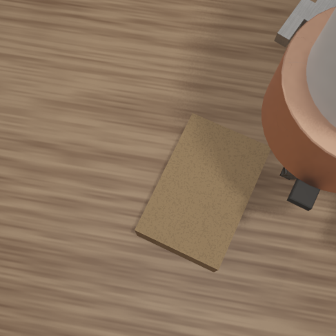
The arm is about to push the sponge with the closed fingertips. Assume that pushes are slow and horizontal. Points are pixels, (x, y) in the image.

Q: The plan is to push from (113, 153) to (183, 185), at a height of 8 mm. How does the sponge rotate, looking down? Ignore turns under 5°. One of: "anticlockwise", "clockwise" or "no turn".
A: no turn
